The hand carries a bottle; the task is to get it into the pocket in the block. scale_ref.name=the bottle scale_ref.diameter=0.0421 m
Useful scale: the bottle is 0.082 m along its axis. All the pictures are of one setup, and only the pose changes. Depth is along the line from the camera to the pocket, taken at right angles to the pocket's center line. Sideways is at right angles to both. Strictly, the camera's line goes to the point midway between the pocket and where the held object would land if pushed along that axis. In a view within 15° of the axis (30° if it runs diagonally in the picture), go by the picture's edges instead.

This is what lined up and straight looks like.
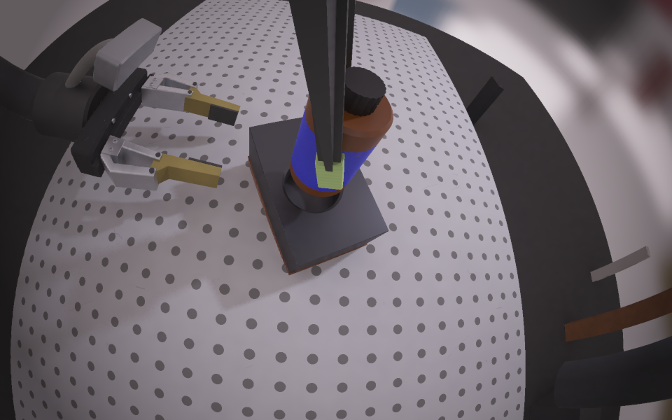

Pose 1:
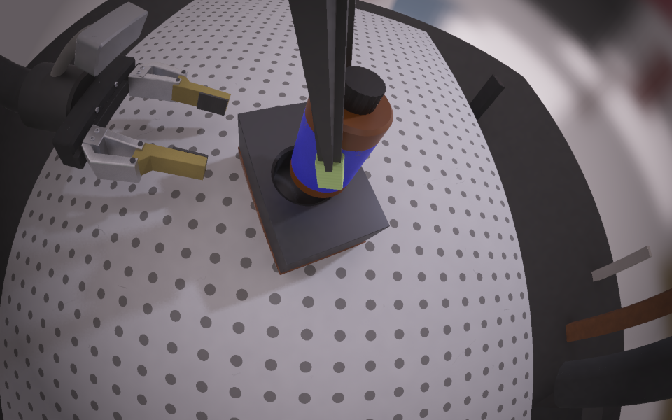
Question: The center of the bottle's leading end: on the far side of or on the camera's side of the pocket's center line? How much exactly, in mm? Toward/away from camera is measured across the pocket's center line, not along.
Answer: 3.8 mm to the far side
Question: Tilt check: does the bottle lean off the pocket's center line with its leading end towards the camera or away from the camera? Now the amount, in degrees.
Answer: 1 degree towards
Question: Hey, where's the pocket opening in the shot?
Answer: (306, 173)

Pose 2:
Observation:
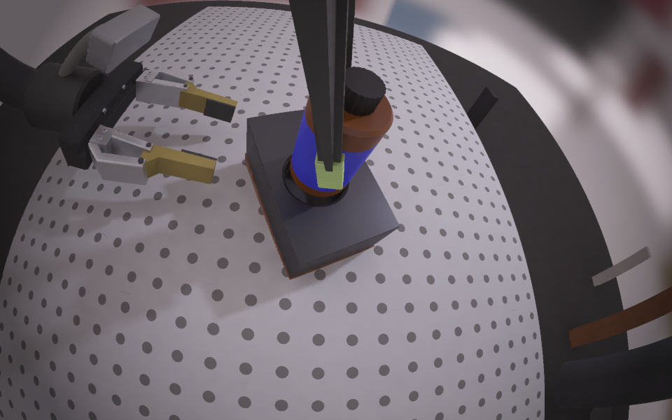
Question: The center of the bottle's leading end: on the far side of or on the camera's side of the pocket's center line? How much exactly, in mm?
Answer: 2.5 mm to the far side
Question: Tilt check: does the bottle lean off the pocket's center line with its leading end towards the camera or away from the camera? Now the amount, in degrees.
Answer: 4 degrees away
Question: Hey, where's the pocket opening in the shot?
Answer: (316, 175)

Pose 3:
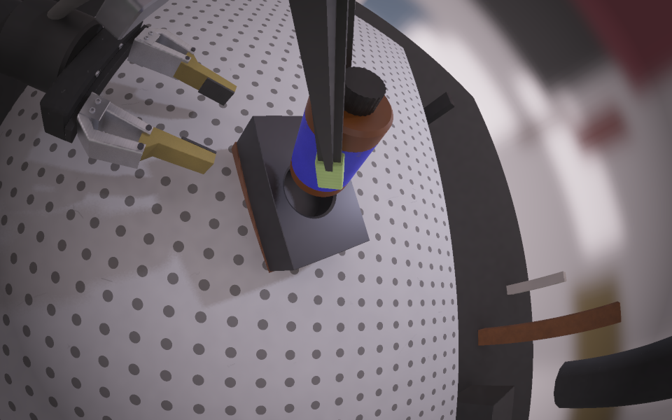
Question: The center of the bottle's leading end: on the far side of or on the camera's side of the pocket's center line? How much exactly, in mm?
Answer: 3.2 mm to the camera's side
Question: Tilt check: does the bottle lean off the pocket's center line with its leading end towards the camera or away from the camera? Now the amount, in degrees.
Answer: 12 degrees away
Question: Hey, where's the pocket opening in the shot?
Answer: (311, 187)

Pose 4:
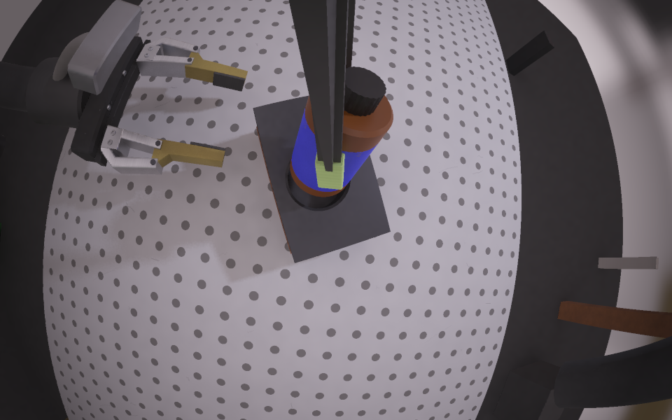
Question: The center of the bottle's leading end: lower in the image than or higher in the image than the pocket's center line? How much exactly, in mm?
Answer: 4.2 mm higher
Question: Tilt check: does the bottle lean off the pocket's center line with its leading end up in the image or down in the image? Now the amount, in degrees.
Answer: 20 degrees down
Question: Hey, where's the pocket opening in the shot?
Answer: (318, 177)
